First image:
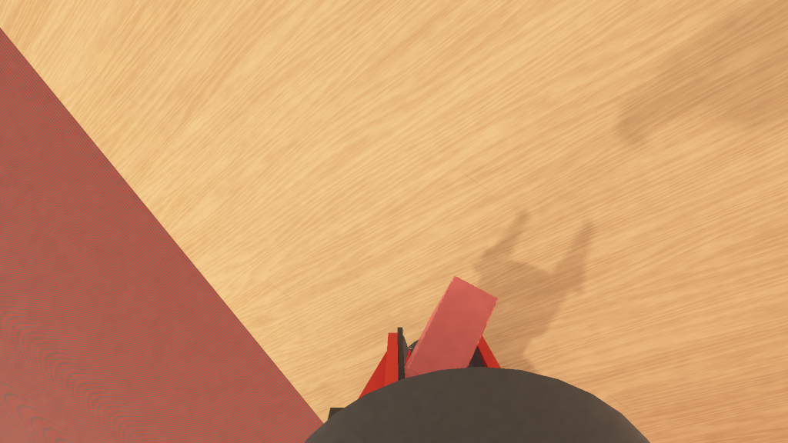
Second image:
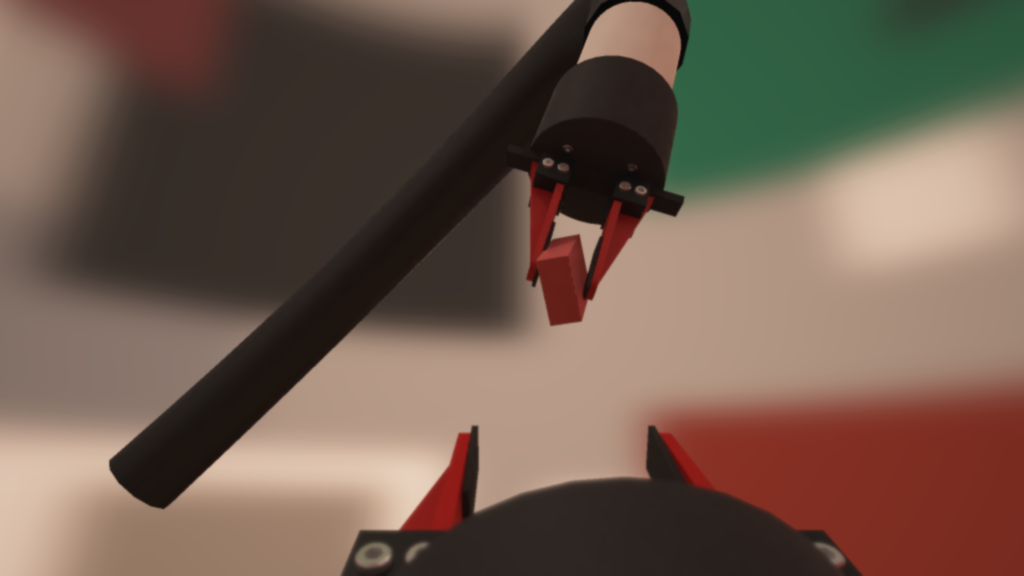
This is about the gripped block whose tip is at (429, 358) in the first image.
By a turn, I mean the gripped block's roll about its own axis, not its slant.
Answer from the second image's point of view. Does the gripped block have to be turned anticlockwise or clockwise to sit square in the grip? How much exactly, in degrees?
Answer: 29° clockwise
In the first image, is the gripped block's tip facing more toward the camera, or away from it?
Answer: away
